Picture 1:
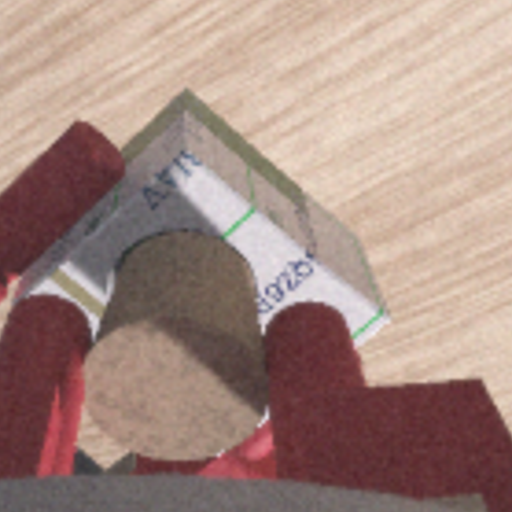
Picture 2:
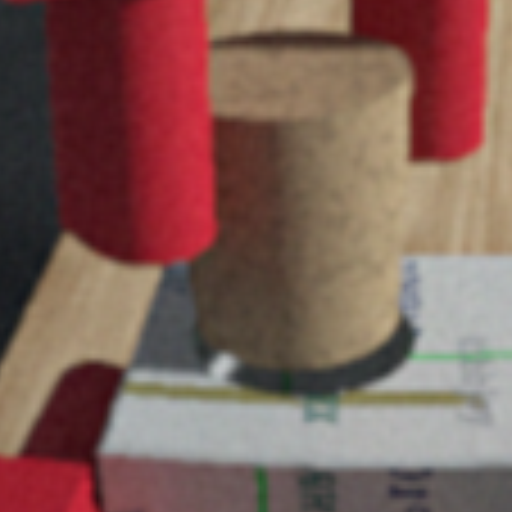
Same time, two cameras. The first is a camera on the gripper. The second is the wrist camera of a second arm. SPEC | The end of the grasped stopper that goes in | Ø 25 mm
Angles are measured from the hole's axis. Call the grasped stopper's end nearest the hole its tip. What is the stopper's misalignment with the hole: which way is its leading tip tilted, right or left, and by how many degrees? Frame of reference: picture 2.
Right, 2 degrees
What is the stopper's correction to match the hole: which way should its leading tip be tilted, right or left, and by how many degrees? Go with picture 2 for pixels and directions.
Left, 2 degrees
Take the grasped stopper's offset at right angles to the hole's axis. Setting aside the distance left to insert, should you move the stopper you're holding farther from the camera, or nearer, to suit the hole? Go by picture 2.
Nearer
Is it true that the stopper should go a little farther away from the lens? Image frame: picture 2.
No
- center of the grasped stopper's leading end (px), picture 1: (186, 290)
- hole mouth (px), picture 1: (182, 293)
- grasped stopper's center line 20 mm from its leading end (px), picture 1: (178, 351)
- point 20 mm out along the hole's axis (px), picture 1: (181, 354)
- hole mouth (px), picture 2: (303, 334)
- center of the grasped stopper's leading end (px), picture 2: (297, 312)
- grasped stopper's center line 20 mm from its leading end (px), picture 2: (289, 163)
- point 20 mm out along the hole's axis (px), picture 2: (302, 184)
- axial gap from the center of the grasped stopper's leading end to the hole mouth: 2 mm
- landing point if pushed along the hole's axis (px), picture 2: (297, 326)
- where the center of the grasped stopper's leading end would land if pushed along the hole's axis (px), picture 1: (186, 284)
